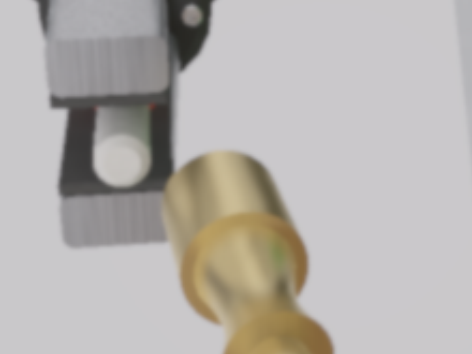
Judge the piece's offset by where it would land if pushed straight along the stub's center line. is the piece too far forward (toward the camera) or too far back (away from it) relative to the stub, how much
too far back, 6.5 mm
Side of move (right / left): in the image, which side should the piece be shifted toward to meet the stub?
Left
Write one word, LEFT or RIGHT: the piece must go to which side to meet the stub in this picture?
LEFT
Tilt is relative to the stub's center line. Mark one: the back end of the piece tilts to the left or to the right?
right
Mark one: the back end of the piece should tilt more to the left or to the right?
left
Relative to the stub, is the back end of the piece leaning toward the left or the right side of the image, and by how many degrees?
Toward the right side, 5 degrees
